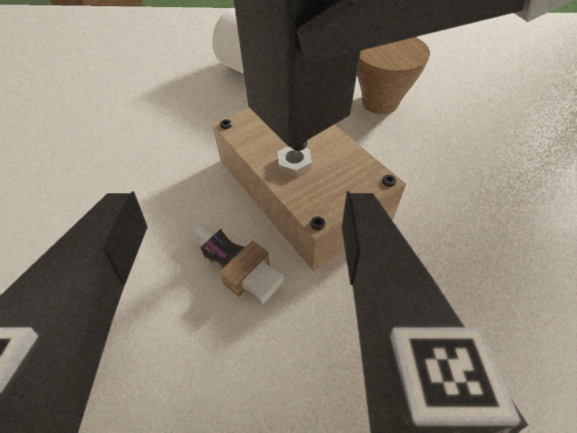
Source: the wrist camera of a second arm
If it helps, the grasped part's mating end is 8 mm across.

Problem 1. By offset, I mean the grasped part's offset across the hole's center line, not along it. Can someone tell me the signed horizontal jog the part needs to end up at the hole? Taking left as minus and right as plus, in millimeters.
-1.8 mm

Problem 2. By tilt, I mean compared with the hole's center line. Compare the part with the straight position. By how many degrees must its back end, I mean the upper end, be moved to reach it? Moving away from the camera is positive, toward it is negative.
+6°

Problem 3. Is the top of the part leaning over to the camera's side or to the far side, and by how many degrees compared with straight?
To the camera's side, 6 degrees.

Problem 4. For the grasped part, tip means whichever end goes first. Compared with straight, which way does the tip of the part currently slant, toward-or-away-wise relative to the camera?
Away from the camera
